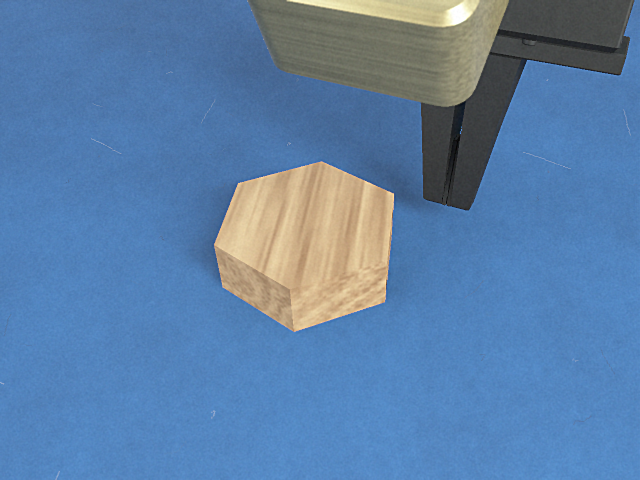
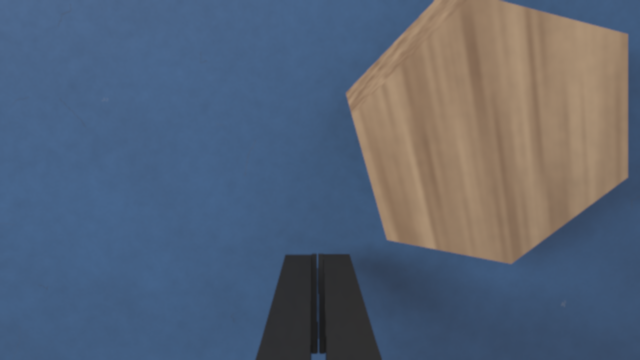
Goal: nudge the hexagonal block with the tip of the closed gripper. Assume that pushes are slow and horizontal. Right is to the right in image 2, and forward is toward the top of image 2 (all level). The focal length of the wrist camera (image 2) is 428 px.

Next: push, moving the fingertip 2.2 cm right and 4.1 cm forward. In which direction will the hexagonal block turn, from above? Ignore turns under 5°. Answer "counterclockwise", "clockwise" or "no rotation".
clockwise
